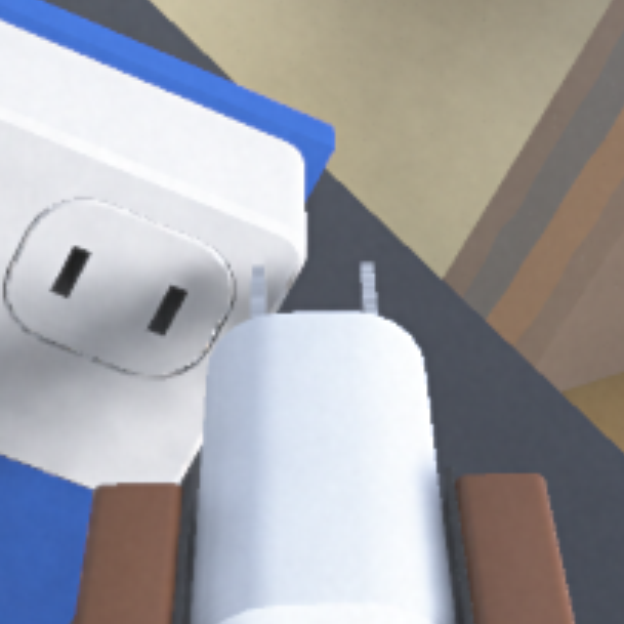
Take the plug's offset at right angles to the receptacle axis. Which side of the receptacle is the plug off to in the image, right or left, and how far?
Right, 23 mm
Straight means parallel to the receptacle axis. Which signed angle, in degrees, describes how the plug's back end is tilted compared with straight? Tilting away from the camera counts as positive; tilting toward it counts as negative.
+2°
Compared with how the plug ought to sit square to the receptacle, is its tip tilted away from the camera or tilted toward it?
Toward it
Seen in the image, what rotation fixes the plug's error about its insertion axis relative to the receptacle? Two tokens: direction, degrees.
clockwise 28
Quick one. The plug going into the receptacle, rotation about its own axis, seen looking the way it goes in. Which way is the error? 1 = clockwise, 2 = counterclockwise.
2
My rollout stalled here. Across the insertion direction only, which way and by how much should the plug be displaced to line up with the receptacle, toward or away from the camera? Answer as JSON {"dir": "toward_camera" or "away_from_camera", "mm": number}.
{"dir": "away_from_camera", "mm": 5}
